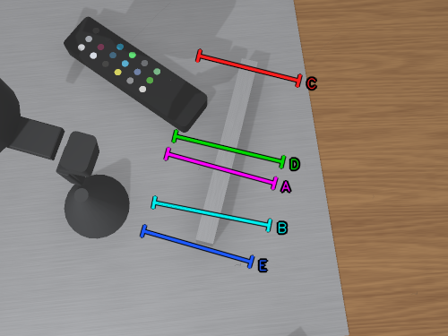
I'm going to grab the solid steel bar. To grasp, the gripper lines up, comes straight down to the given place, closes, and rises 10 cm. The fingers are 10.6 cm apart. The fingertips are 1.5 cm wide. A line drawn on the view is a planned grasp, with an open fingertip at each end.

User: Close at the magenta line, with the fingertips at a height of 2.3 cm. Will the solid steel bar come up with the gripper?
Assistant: Yes.
